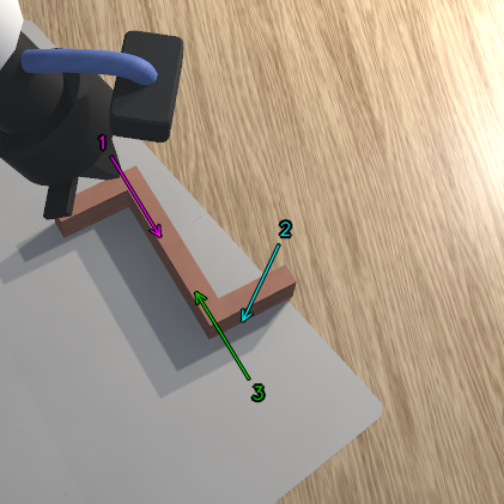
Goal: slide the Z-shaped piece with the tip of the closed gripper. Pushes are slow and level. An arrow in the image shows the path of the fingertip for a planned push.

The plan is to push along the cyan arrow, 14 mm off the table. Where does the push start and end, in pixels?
From (278, 244) to (243, 320)

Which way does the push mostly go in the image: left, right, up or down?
down

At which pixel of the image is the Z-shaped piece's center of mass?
(171, 250)

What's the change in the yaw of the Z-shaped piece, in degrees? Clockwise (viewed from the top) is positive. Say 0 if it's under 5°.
21
